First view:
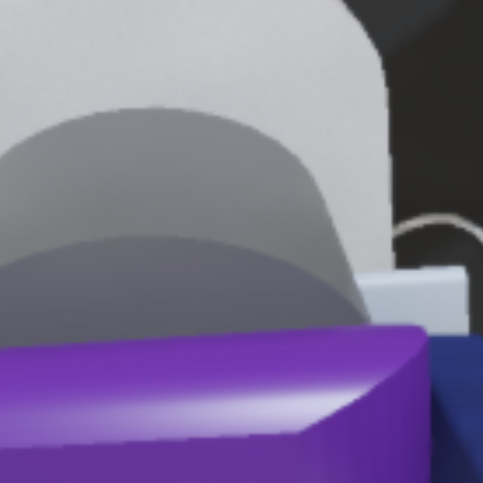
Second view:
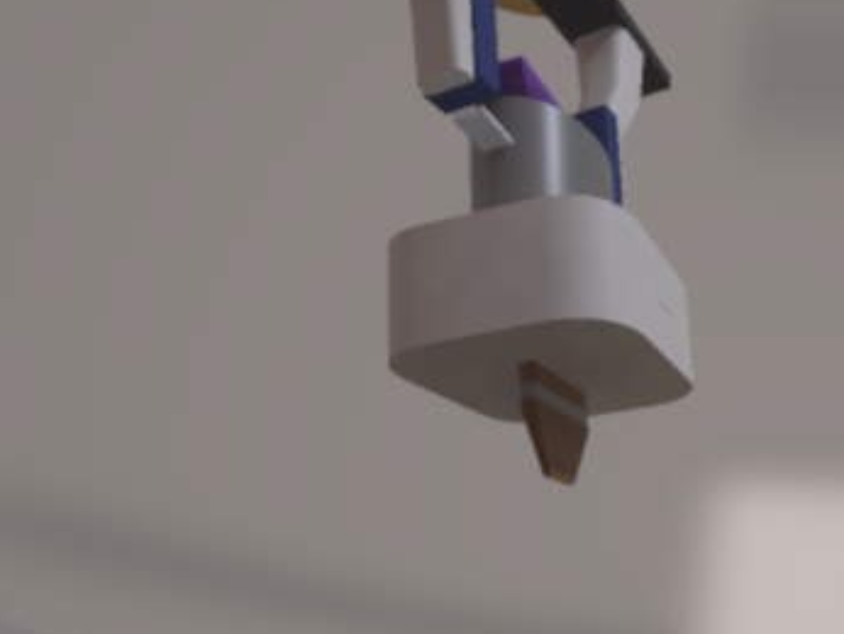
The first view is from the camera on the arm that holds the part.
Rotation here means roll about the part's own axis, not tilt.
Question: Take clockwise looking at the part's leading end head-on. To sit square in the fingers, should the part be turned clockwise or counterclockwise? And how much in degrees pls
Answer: counterclockwise, 6°
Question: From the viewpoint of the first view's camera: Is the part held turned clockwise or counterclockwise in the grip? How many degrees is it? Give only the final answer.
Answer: counterclockwise, 6°
